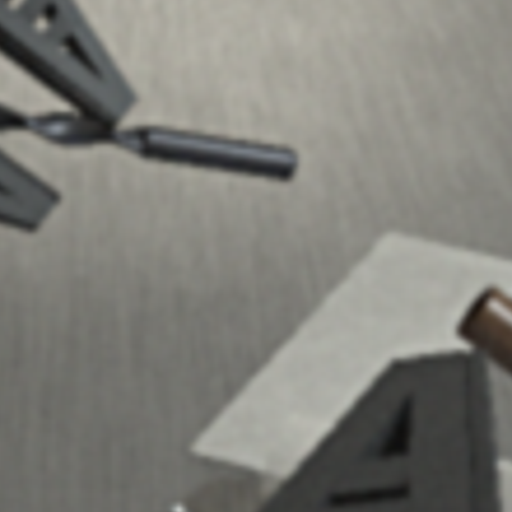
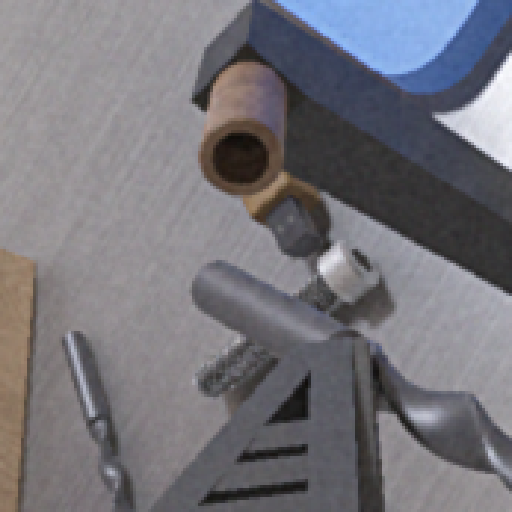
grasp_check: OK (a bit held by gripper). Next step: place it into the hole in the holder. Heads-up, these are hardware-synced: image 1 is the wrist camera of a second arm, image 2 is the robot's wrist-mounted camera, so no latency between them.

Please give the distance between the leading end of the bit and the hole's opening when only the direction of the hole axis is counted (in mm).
40.7 mm
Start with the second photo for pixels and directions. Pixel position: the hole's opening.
(240, 158)
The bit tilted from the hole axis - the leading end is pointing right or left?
left
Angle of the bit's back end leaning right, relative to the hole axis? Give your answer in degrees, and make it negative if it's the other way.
28
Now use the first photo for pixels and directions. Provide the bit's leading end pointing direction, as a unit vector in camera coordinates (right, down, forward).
[0.89, 0.17, 0.42]
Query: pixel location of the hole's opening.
(474, 309)
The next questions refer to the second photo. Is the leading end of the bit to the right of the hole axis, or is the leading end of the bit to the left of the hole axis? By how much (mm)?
left, 0.9 mm
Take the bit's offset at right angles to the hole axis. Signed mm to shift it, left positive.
-0.9 mm
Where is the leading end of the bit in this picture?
(214, 286)
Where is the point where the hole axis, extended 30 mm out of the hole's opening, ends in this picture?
(228, 247)
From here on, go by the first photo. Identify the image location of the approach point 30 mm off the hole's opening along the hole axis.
(338, 206)
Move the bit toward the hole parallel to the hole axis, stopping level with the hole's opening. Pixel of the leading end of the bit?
(477, 305)
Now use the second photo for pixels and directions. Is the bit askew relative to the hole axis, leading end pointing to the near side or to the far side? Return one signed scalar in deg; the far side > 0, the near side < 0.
12
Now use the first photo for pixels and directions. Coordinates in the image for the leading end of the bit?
(292, 165)
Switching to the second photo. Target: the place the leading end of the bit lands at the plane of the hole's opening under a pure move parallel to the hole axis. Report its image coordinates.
(234, 158)
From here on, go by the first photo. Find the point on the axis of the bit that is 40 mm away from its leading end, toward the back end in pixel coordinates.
(61, 128)
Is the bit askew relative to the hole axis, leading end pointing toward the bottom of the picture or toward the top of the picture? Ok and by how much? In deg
up, 27°
